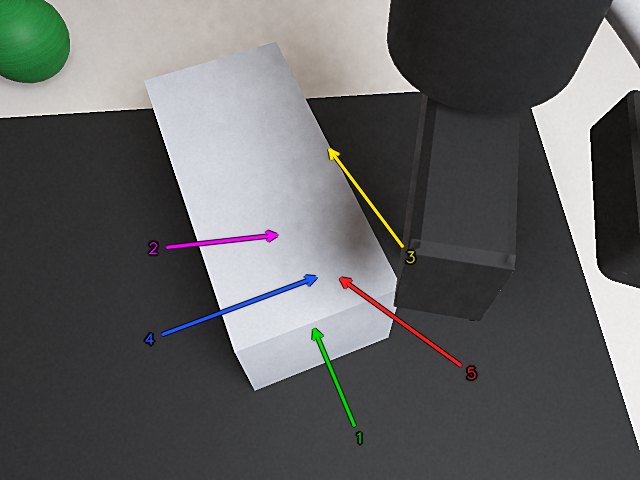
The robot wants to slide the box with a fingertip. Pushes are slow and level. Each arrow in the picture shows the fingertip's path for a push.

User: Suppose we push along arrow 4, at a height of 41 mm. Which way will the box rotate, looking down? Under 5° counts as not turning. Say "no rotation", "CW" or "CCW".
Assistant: CCW
